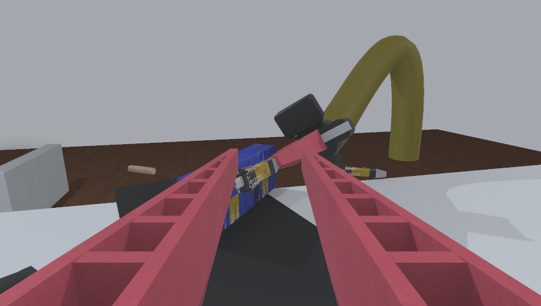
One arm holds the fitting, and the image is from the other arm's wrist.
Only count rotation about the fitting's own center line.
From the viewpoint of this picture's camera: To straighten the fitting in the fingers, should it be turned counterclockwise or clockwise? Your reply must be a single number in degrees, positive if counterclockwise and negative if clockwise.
13

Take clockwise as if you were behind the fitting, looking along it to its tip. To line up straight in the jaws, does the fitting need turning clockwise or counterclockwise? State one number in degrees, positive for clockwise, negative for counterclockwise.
13
